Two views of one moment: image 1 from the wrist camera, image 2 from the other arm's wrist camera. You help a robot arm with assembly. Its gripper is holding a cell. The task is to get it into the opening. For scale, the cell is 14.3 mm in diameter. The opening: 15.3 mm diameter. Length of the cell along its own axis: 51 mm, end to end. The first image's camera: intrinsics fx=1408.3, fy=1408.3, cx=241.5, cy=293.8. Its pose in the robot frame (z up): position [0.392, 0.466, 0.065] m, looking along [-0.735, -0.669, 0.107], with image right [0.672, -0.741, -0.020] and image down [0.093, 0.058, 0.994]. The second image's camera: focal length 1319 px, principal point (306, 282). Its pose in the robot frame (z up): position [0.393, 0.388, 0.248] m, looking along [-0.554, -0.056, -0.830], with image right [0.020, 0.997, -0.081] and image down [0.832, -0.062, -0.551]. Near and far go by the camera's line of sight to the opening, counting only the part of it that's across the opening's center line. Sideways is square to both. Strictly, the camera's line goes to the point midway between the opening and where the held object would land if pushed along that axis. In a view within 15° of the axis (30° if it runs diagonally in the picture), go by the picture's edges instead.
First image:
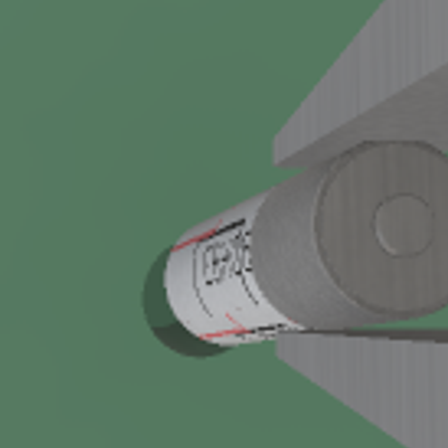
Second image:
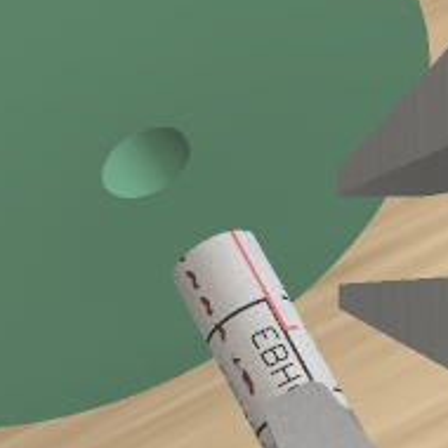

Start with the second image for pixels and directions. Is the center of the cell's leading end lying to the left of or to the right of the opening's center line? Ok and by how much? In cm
right, 0.15 cm
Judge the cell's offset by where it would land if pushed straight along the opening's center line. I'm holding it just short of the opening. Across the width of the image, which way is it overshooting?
To the right.
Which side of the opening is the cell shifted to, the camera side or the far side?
The far side, 4.3 mm.
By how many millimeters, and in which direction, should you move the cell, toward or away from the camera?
4.3 mm toward the camera
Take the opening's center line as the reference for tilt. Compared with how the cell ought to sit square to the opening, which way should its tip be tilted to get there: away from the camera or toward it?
Away from the camera
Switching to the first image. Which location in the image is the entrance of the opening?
(202, 297)
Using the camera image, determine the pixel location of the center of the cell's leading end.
(227, 280)
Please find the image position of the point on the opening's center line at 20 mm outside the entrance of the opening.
(247, 316)
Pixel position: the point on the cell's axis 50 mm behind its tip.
(400, 227)
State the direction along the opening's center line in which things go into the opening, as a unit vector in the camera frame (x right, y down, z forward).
[-0.28, -0.11, 0.95]
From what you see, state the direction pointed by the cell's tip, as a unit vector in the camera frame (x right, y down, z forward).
[-0.28, 0.07, 0.96]
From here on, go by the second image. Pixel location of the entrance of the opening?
(146, 163)
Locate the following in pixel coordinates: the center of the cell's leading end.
(212, 256)
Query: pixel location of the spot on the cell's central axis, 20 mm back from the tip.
(271, 362)
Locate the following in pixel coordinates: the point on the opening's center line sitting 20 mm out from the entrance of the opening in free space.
(198, 251)
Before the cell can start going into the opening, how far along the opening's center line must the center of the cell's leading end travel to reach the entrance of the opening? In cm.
1.92 cm
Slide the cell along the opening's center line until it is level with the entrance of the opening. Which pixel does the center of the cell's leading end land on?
(163, 172)
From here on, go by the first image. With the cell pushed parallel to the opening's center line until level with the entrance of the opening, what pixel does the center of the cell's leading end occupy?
(185, 265)
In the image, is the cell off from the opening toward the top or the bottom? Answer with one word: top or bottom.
top
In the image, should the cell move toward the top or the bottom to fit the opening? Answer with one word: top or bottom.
bottom
